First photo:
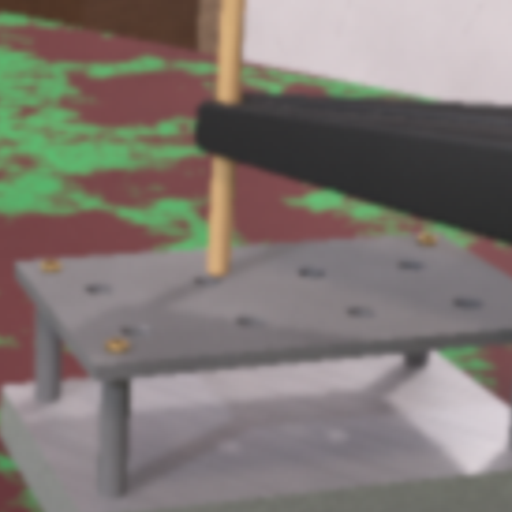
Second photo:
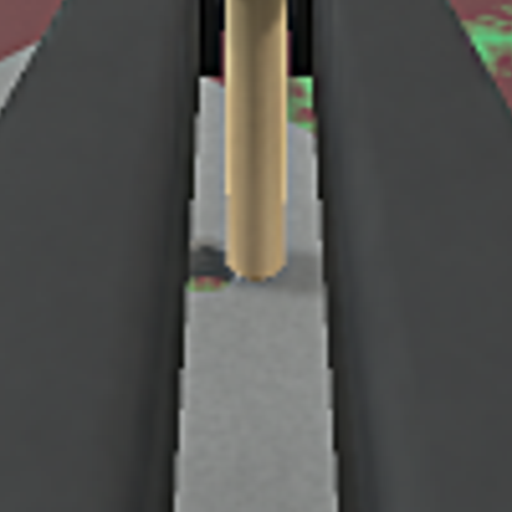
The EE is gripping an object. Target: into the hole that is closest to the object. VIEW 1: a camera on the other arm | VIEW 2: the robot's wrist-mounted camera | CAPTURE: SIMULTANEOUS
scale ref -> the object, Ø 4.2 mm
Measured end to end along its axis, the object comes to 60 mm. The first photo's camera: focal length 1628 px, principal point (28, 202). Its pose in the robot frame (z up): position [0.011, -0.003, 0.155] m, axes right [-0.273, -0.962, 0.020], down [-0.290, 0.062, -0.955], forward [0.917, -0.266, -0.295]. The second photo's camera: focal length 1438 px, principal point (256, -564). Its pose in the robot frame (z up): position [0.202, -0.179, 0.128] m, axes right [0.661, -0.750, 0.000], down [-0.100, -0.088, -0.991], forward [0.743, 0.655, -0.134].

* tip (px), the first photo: (218, 274)
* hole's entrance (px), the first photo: (207, 280)
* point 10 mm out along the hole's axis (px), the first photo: (210, 228)
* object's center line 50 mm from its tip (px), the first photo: (233, 5)
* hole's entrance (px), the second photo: (204, 264)
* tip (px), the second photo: (255, 266)
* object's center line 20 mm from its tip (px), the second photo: (255, 6)
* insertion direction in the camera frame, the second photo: [0.00, 0.99, 0.13]
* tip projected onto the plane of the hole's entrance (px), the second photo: (255, 268)
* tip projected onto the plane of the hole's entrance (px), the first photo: (218, 275)
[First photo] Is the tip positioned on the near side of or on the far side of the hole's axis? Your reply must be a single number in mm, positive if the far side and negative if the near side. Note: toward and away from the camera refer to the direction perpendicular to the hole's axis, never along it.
3.2
